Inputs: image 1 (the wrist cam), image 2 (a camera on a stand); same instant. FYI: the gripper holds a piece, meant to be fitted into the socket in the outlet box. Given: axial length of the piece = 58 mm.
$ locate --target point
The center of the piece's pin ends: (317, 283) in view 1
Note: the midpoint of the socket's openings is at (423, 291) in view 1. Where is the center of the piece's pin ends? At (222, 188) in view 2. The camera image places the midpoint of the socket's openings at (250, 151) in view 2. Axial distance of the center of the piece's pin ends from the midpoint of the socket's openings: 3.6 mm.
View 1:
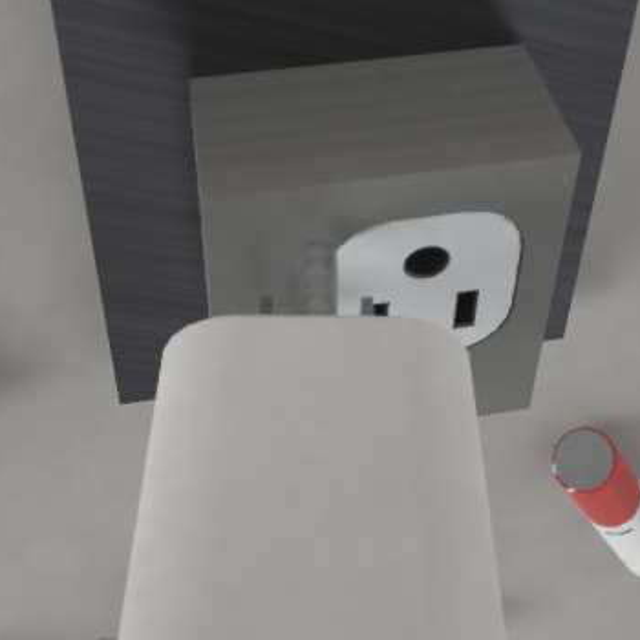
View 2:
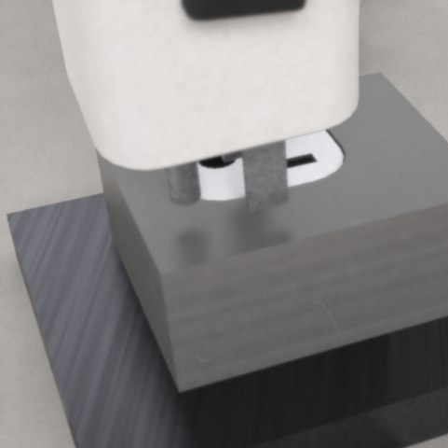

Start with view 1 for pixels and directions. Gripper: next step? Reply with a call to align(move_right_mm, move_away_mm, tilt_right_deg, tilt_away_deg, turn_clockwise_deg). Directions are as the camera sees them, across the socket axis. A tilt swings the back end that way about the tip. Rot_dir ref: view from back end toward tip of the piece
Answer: align(13.2, 12.0, 10, 4, 0)
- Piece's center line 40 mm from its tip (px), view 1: (312, 619)
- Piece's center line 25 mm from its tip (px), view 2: (209, 54)
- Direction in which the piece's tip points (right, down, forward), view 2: [-0.05, 0.71, 0.70]
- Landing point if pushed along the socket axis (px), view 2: (225, 207)
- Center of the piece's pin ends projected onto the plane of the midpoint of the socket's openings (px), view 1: (312, 261)

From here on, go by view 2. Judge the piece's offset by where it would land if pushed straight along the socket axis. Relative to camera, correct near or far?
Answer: Far

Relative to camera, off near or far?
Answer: Near
